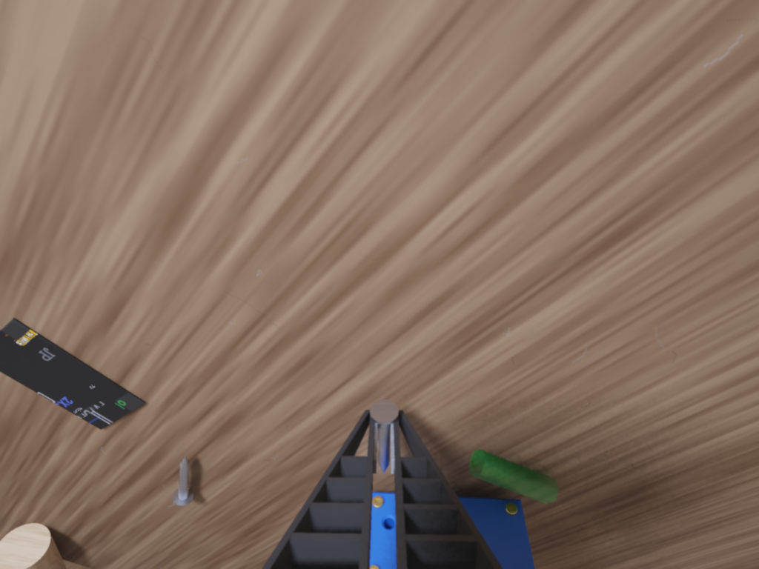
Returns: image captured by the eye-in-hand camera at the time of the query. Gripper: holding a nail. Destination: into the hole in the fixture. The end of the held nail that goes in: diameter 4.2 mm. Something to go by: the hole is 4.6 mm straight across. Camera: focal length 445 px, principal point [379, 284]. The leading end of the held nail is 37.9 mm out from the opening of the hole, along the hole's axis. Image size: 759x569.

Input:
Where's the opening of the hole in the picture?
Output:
[389, 522]

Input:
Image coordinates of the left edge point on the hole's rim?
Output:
[383, 522]

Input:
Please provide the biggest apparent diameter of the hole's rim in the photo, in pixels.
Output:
11 px

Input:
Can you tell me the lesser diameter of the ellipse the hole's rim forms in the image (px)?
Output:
11 px

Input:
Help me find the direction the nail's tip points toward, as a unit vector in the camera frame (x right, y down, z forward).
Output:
[0.00, 0.80, 0.60]

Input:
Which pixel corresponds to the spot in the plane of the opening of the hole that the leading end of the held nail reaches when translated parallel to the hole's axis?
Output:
[383, 520]

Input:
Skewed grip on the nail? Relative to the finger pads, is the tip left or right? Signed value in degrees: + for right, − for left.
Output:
0
